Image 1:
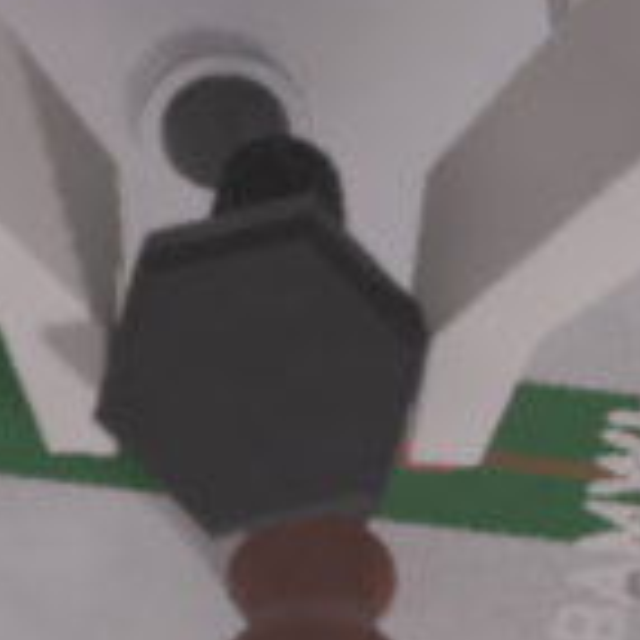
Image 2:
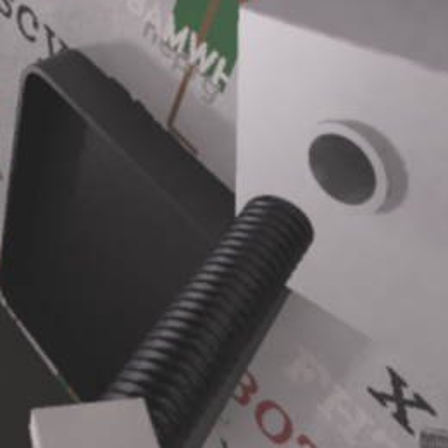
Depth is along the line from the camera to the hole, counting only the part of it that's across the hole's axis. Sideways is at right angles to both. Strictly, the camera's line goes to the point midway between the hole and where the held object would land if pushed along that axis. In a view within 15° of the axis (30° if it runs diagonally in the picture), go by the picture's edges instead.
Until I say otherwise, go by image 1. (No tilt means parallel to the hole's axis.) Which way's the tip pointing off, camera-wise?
Away from the camera.
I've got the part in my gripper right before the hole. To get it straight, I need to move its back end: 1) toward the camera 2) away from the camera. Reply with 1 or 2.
2
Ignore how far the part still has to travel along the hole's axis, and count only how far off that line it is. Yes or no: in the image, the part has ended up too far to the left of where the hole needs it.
No
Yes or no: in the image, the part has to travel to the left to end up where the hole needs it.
Yes
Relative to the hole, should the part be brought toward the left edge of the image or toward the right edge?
It should be brought toward the left edge.
